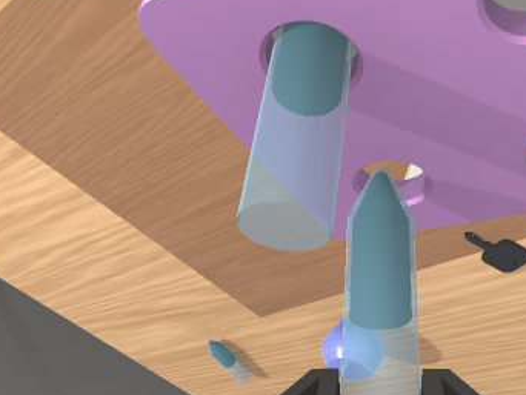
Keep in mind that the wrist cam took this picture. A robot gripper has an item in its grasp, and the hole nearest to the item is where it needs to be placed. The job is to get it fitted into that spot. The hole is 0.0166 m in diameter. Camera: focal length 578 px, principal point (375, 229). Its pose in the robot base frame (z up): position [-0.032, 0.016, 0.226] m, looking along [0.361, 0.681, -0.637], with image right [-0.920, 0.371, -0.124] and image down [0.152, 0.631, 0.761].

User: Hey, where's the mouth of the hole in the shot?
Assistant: (392, 185)
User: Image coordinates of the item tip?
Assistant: (380, 172)
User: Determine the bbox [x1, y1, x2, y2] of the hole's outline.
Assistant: [356, 163, 428, 204]
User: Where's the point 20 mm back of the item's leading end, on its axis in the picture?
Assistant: (380, 250)
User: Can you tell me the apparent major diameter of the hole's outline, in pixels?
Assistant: 72
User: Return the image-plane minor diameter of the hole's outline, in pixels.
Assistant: 41
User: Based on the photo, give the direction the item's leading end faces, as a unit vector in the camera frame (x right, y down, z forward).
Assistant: [0.01, -0.84, 0.54]
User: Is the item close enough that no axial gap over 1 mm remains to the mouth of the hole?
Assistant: yes
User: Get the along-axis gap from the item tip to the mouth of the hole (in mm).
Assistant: 0.3
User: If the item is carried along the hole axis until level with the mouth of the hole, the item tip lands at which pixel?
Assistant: (380, 172)
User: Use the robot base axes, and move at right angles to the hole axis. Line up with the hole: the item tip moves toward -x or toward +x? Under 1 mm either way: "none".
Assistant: none
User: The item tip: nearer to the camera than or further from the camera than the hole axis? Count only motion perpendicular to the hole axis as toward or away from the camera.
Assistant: nearer
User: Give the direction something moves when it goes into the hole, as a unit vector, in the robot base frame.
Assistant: [0.00, -0.17, -0.99]
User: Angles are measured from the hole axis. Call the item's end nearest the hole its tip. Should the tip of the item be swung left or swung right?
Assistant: It should be swung right.
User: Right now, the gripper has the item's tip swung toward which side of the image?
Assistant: Left
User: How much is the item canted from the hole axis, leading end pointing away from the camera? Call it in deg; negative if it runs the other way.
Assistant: +2
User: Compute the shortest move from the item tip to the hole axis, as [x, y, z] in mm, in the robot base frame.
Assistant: [-0.5, 5.5, -1.0]
